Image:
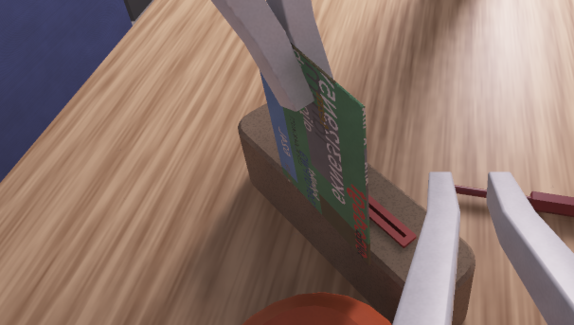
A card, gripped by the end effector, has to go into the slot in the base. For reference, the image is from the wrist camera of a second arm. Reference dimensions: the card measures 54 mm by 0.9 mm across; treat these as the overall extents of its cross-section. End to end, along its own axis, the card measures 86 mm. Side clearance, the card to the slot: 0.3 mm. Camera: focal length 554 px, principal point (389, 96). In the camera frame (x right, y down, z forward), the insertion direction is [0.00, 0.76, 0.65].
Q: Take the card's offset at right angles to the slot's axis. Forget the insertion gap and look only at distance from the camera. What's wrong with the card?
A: Too close to the camera.
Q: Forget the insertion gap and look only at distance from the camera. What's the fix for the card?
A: Move it away from the camera.
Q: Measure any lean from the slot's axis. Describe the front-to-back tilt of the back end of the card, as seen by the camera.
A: Leaning toward the camera
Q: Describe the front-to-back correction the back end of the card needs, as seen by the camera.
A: Leaning away from the camera
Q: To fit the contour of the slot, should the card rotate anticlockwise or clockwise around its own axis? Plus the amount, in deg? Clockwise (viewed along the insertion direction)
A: anticlockwise, 1°
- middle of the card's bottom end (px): (324, 215)
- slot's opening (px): (358, 195)
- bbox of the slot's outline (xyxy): [317, 160, 405, 236]
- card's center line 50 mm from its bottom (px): (312, 134)
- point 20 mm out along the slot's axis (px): (356, 162)
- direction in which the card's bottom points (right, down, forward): [-0.01, 0.68, 0.73]
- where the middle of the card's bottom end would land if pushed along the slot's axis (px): (325, 223)
